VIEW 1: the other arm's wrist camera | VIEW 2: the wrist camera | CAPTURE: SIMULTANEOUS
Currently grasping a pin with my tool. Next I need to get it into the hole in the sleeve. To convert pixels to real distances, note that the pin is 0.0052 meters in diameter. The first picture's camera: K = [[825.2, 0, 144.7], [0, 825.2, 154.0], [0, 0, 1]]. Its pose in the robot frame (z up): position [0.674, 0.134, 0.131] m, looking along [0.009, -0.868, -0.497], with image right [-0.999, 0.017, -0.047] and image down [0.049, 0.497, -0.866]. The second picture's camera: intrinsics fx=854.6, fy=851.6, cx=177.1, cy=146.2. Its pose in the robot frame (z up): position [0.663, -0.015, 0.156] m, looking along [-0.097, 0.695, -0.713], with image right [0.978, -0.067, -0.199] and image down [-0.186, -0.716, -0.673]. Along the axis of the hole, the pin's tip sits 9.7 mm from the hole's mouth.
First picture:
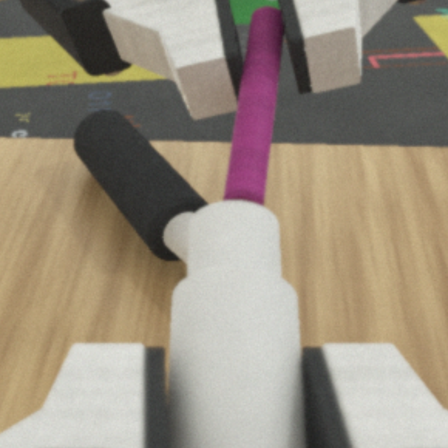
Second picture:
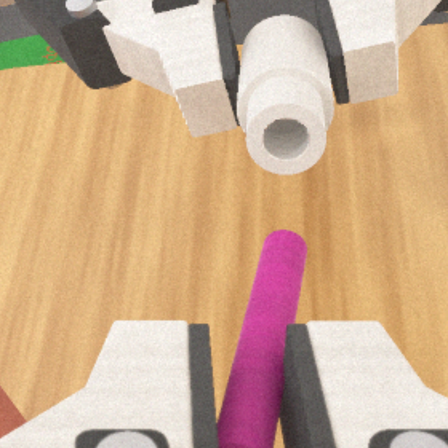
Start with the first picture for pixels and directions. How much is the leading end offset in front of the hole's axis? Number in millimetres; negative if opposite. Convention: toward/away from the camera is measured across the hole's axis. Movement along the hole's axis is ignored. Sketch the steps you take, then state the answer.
The first picture: leading end at (242, 205), hole at (233, 227)
The second picture: leading end at (285, 246), hole at (285, 139)
Let g be the gap along the axis, d the offset away from the first picture's camera, and s the offset to the right in the first picture
s ≈ 1.1 mm
In the first picture it looks 2.7 mm out along the axis: 0.82 g - 0.57 d = 2.7
In the second picture it looks 12.7 mm out along the axis: 0.44 g + 0.89 d + 0.07 s = 12.7
Solving: g = 9.8 mm, d = 9.3 mm
Answer: -9.3

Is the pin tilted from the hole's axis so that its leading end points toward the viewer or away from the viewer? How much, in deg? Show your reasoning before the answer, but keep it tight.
Leading end at (242, 205)
30 mm back along its center line: (265, 40)
If it were straight, that would be at (240, 44)
The difference has a component of 4.3 px toward the viewer
At about 4.95 px/mm, that's 4.3 / 4.95 = 0.9 mm
Its rear end leans asin(0.9 / 30) = 2° that way, so its leading end points away from the viewer
Answer: 2° away

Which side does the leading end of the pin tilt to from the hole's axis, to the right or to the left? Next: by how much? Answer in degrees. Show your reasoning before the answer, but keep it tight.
Leading end at (242, 205)
30 mm back along its center line: (265, 40)
If it were straight, that would be at (240, 44)
The difference has a component of 25.1 px to the right
At about 6.73 px/mm, that's 25.1 / 6.73 = 3.7 mm
Its rear end leans asin(3.7 / 30) = 7° that way, so its leading end points to the left
Answer: 7° left
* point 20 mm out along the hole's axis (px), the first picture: (232, 97)
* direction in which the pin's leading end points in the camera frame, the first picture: [-0.18, 0.78, -0.59]
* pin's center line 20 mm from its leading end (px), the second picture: (262, 354)
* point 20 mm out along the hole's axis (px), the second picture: (288, 225)
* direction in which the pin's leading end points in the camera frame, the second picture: [0.22, -0.43, 0.87]
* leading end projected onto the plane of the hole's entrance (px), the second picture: (284, 204)
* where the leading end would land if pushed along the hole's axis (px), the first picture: (243, 271)

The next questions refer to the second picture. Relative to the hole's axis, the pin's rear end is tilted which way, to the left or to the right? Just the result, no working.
left

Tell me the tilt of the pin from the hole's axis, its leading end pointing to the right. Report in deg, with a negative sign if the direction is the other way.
7
